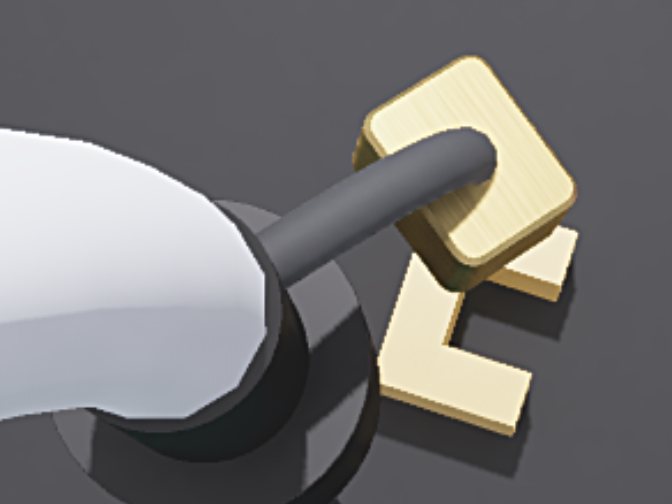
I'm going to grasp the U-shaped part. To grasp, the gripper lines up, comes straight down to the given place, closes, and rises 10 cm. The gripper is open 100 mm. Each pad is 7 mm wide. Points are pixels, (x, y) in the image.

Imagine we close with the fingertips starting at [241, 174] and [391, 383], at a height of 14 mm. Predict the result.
A finger hits the U-shaped part on the way in.
